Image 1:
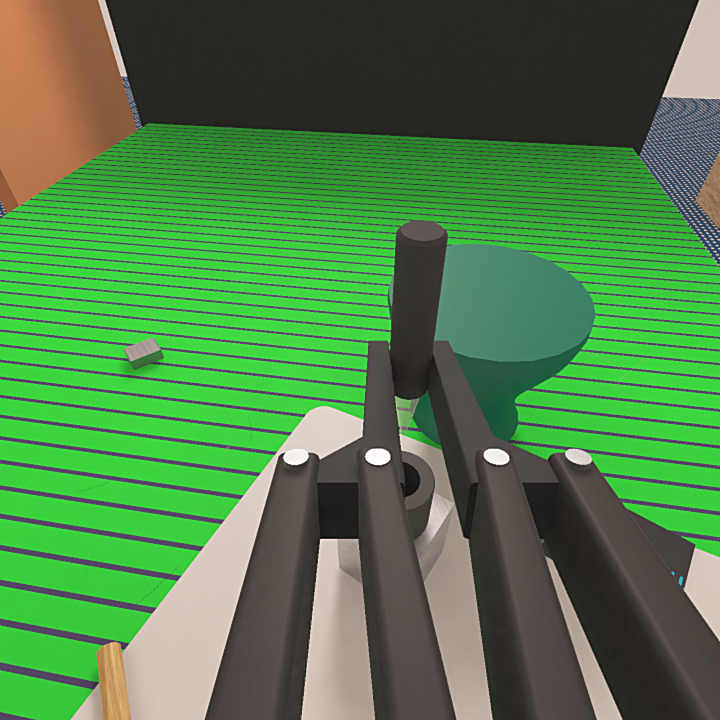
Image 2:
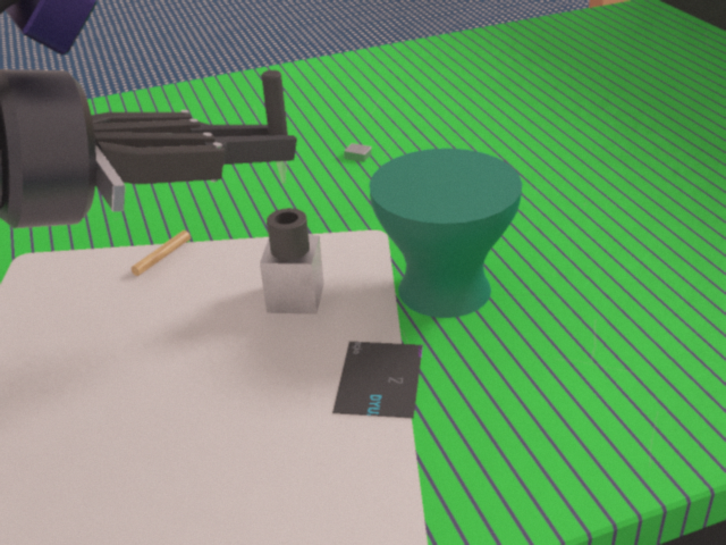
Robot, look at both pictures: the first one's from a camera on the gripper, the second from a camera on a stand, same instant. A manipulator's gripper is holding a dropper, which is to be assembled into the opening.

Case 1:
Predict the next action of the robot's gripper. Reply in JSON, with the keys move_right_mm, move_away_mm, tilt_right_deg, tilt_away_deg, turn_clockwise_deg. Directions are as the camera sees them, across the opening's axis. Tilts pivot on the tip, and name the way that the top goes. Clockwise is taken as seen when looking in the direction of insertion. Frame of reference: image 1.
{"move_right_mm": 0.0, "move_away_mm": -1.0, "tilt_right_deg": 0, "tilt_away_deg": 0, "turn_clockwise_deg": 0}

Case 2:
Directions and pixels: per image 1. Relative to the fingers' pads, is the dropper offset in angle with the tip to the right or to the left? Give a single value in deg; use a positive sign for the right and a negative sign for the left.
0
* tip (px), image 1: (403, 432)
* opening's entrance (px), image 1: (399, 478)
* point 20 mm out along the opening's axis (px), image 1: (402, 444)
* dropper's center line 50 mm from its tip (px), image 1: (415, 308)
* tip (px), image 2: (283, 182)
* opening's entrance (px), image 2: (286, 218)
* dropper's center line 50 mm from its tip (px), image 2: (275, 108)
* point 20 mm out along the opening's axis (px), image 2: (283, 190)
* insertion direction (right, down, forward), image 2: [0.05, 0.82, 0.57]
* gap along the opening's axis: 25 mm
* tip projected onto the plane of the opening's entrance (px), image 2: (287, 217)
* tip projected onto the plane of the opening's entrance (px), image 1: (399, 476)
